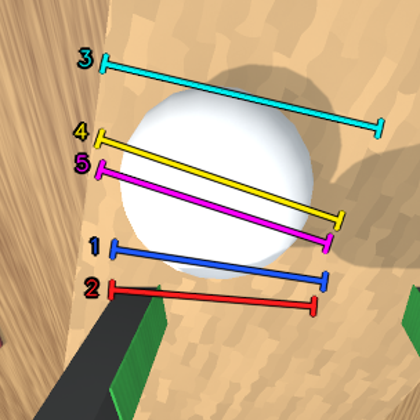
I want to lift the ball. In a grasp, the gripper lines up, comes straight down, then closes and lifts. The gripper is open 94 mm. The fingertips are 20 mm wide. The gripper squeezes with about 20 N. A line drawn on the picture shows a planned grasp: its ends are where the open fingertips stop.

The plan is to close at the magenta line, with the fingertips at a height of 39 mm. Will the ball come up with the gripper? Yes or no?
Yes
